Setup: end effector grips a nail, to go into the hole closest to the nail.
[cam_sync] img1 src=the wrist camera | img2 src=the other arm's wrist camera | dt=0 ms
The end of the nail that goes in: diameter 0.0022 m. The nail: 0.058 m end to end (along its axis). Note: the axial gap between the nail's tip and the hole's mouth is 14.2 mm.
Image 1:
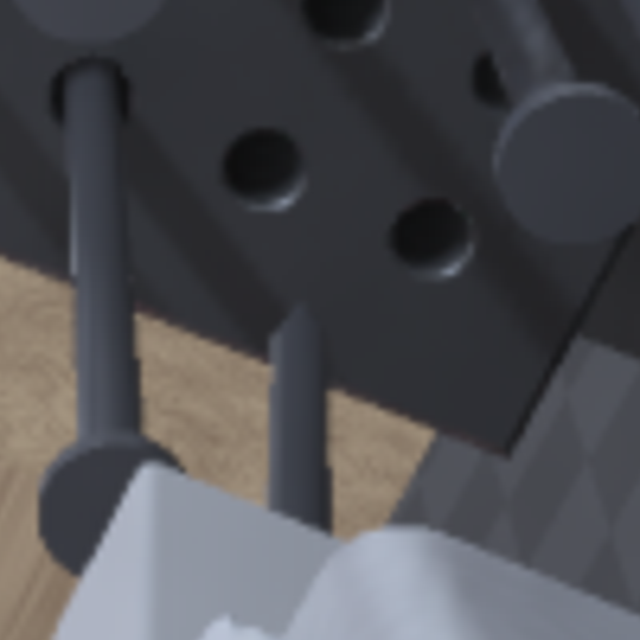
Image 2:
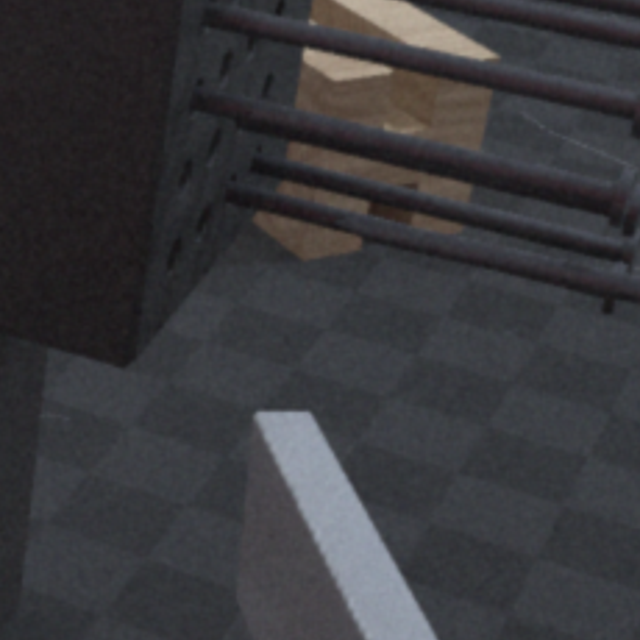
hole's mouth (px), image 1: (264,169)
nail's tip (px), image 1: (301,307)
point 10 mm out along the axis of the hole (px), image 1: (282,260)
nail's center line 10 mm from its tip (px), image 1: (299,430)
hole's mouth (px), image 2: (185,179)
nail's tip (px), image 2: (334,221)
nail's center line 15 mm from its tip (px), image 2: (501,259)
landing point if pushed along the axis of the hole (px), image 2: (184,183)
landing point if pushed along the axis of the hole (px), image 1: (274,173)
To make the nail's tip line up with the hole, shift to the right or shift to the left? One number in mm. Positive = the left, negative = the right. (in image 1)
0.4
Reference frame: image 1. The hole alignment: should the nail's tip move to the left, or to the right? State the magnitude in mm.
left, 0.4 mm
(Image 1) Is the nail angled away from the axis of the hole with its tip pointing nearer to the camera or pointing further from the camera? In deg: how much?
nearer, 1 degree
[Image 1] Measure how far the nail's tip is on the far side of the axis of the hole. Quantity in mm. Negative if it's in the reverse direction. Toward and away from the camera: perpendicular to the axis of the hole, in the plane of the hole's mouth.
0.3
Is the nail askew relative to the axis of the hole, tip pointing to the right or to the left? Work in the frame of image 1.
right
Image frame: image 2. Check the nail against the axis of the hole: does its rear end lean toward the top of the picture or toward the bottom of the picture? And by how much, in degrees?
up, 1 degree
